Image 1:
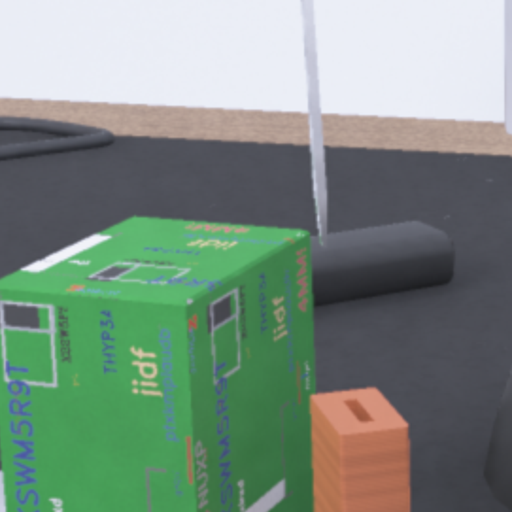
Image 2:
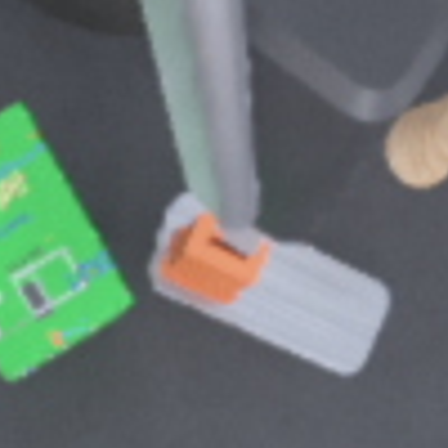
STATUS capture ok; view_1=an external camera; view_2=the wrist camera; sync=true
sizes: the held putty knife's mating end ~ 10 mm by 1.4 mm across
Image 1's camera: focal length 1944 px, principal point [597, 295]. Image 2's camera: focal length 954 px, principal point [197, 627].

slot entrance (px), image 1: [358, 410]
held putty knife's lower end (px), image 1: [323, 245]
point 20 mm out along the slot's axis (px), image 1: [355, 286]
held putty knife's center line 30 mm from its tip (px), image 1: [310, 45]
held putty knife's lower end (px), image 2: [234, 245]
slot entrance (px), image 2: [228, 247]
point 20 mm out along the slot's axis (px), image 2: [244, 235]
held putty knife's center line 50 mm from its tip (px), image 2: [254, 190]
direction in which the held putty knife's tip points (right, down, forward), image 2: [-0.03, -0.20, 0.98]
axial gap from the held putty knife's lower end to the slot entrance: 2.62 cm
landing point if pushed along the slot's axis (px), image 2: [214, 260]
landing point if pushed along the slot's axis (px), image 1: [329, 409]
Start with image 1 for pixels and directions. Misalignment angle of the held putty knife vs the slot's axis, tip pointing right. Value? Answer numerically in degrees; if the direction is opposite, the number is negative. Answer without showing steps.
2
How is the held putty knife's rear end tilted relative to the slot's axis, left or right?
left
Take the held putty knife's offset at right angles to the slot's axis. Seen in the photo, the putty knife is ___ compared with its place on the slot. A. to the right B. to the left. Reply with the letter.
B
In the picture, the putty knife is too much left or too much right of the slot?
Too much left
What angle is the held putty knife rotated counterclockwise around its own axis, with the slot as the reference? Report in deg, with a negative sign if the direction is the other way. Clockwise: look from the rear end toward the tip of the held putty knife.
-11
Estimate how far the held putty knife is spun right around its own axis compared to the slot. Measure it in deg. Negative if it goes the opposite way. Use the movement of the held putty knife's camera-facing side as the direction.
-11
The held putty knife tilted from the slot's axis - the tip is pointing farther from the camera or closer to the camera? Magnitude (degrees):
closer, 7°
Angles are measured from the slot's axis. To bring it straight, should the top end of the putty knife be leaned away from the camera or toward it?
Lean it 7 degrees toward the camera.
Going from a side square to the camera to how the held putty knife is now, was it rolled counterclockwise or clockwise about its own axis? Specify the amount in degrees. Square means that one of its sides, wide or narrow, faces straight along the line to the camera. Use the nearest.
counterclockwise, 2°
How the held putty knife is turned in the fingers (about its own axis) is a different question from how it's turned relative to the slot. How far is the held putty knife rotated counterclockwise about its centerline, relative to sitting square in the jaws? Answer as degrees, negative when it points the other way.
17
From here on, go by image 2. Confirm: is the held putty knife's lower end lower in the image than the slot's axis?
yes
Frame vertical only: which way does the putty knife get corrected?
Toward the top
